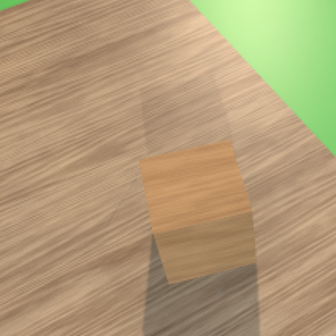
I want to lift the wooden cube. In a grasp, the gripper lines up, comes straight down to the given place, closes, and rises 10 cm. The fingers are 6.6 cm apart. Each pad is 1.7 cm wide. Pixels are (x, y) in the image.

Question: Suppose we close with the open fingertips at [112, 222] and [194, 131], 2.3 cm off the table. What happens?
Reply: It slips out as the fingers close.
